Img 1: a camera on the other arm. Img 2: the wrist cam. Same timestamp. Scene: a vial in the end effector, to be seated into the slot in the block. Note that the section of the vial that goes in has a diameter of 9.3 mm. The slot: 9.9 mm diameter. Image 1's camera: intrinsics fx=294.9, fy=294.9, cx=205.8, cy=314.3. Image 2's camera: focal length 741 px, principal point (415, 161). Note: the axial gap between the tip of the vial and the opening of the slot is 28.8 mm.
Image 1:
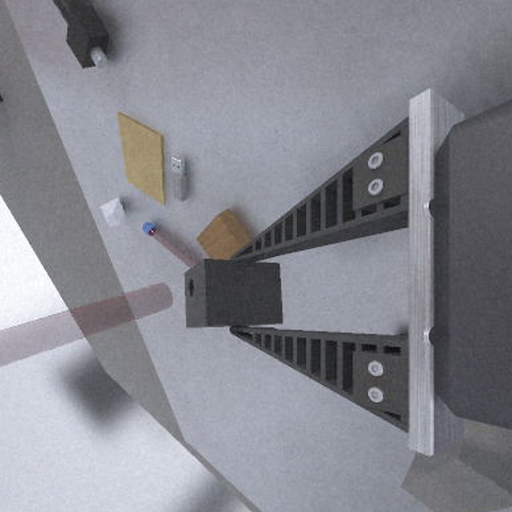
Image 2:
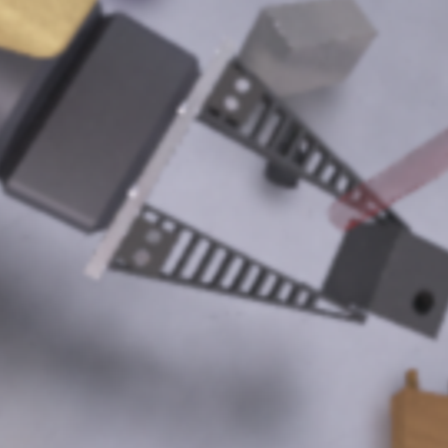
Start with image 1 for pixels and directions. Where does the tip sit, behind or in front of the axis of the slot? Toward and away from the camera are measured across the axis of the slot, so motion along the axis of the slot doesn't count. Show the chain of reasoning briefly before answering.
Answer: Image 1: tip at (167, 294), slot at (190, 288)
Image 2: tip at (339, 216), slot at (424, 302)
Let g be the gap along the axis, d the offset away from image 1's camera, and s the offset downward in image 1
s ≈ 3.0 mm
In image 1 it looks 8.1 mm out along the axis: 0.95 g + 0.31 d = 8.1
In image 2 it looks -34.5 mm out along the axis: 0.54 g + 0.82 d + 0.19 s = -34.5
Solving: g = 28.6 mm, d = -61.6 mm
=> in front

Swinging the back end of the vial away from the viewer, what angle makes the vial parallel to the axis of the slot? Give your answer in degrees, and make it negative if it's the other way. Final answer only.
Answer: 10

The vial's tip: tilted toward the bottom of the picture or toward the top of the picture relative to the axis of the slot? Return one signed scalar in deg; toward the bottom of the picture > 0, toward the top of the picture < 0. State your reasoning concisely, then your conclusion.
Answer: Tip at (167, 294)
30 mm back along its center line: (78, 323)
If it were straight, that would be at (72, 293)
The difference has a component of 28.9 px toward the bottom of the picture
At about 3.26 px/mm, that's 28.9 / 3.26 = 8.9 mm
Its back end leans asin(8.9 / 30) = 17° that way, so its tip points toward the top of the picture
=> -17

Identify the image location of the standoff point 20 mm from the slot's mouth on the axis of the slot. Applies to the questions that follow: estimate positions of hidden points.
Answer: (156, 287)

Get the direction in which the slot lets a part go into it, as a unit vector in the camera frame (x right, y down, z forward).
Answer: [0.93, -0.01, 0.36]

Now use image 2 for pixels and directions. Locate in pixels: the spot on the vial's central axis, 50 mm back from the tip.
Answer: (419, 167)

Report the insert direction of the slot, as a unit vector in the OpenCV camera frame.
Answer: [-0.50, -0.01, 0.86]

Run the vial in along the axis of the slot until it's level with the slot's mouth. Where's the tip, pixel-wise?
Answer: (305, 210)

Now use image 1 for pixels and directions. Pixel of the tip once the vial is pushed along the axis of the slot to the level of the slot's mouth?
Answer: (240, 295)
